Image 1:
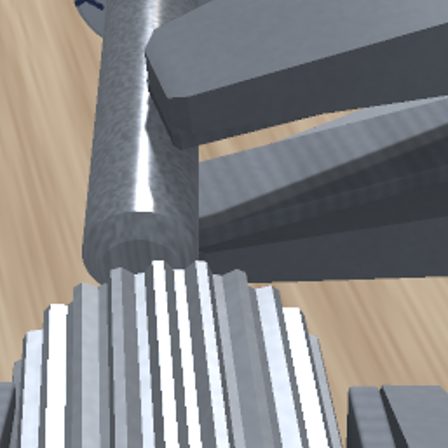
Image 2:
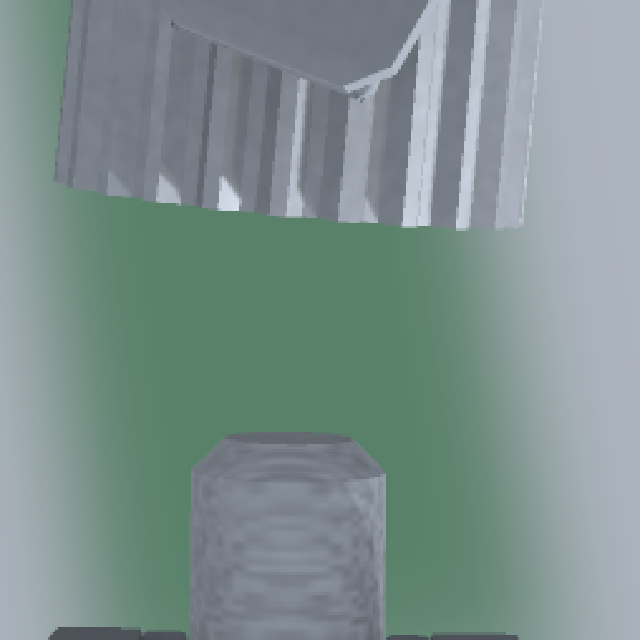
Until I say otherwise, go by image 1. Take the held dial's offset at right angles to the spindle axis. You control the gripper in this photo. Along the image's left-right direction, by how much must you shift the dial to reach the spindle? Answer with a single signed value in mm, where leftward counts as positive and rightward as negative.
+2.3 mm

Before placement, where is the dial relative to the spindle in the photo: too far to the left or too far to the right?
It's too far to the right.

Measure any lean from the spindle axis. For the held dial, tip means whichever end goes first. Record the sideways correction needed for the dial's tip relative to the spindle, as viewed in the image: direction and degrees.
Right, 4°

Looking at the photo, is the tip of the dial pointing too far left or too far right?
It's pointing too far left.

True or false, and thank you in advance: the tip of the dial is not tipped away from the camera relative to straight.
False
